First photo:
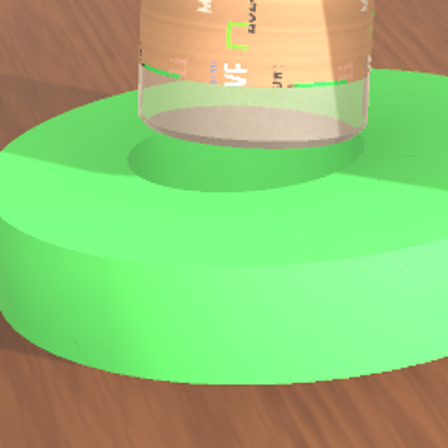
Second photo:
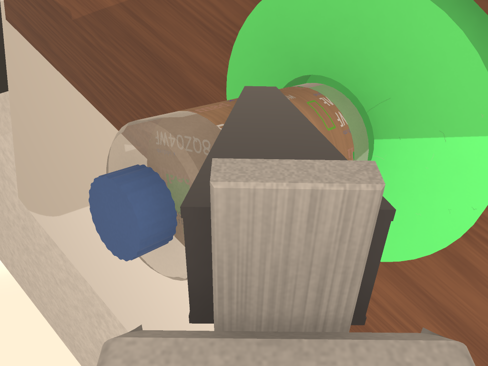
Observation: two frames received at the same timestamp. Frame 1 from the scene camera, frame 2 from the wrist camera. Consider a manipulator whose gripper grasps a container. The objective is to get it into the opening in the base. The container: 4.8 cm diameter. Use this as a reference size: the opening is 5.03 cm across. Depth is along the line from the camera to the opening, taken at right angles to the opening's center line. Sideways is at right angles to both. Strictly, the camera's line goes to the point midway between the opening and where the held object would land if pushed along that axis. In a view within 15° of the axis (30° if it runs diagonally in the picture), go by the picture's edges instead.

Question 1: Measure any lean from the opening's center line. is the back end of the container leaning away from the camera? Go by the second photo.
no
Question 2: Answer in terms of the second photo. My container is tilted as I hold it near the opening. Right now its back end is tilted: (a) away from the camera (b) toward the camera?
b
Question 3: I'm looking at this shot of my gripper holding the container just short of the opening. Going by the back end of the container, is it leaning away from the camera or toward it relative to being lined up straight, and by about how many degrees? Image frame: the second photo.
Toward the camera, 5°
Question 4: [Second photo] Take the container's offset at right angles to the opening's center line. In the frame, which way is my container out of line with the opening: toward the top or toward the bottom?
bottom
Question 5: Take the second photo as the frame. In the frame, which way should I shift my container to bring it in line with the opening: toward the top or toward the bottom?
top
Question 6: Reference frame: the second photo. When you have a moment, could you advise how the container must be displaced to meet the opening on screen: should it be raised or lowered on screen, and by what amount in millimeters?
Raised, 2 mm
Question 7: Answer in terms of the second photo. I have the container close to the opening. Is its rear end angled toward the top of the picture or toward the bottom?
Top
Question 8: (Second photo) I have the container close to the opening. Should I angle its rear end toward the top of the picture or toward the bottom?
Bottom
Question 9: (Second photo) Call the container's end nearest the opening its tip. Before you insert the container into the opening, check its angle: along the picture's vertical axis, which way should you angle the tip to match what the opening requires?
Up
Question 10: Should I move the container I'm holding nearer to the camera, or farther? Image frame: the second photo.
I should move it farther.
